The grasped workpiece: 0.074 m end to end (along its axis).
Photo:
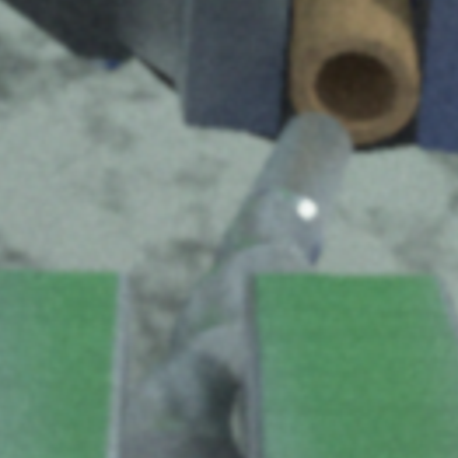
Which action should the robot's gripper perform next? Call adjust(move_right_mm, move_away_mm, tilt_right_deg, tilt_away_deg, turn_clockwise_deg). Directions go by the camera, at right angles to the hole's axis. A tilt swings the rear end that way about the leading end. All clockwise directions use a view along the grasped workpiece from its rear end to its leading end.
adjust(3.7, -0.1, 4, 22, 0)
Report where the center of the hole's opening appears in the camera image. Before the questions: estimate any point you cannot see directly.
(354, 89)
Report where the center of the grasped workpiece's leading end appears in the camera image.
(315, 147)
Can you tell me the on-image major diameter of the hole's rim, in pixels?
83 px
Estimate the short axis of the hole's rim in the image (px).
73 px
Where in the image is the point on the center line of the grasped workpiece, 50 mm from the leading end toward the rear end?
(245, 307)
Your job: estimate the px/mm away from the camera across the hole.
9.2
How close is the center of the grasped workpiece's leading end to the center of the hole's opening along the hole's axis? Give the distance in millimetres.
9.9 mm
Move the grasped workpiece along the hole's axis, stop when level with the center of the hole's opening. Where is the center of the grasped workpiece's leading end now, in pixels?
(316, 90)
